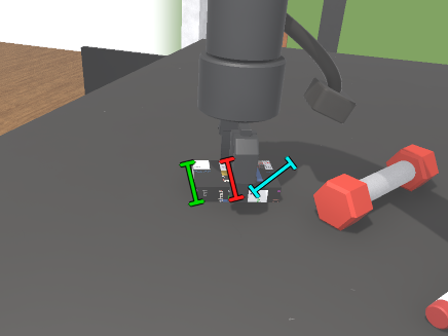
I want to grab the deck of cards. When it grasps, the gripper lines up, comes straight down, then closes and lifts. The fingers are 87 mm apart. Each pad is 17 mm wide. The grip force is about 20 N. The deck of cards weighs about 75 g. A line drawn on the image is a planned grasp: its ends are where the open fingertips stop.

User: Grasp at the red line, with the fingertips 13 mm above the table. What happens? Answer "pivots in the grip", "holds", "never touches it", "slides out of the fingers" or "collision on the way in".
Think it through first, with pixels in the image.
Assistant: Open fingertips: [227, 160] and [236, 198]
Way in: clear.
The fingers overlap it by 4 mm from their tips.
Width at the pads: 61 mm
Once gripped, the pads press on it head-on.
Weight: about 75 g
Center of mass: [234, 180], 4 mm horizontally from the middle of where it's gripped
The pads can hold that.
Answer: holds
